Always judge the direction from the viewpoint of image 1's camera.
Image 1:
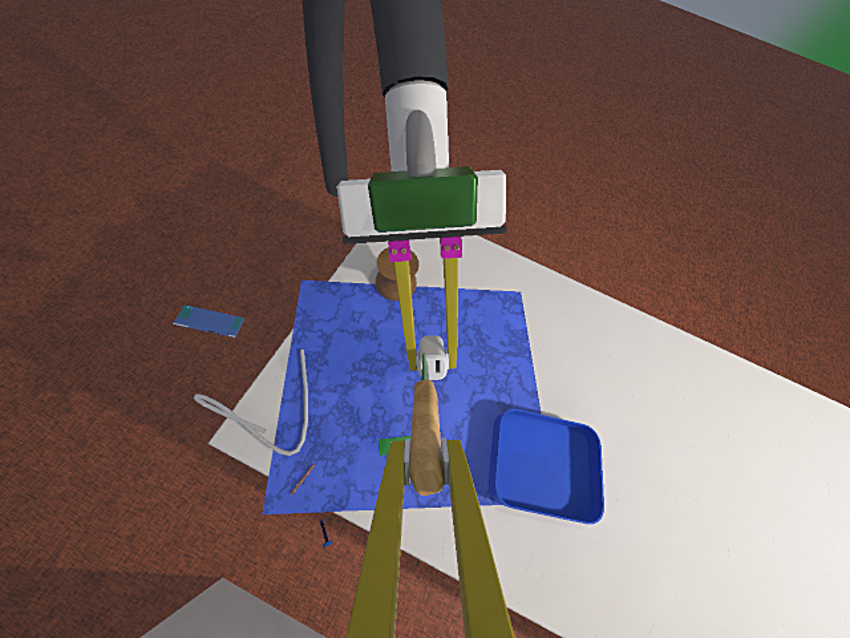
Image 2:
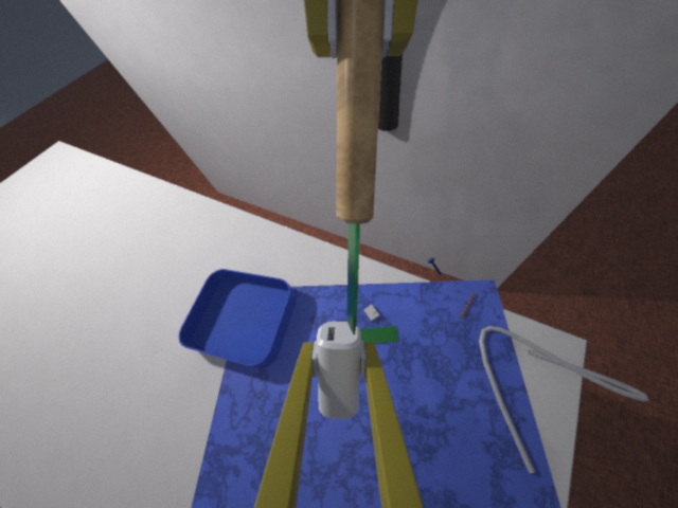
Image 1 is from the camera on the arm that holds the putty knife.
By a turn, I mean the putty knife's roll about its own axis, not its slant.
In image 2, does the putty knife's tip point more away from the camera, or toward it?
away
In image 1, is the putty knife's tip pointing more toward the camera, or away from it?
away
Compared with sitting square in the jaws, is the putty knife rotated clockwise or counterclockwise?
counterclockwise
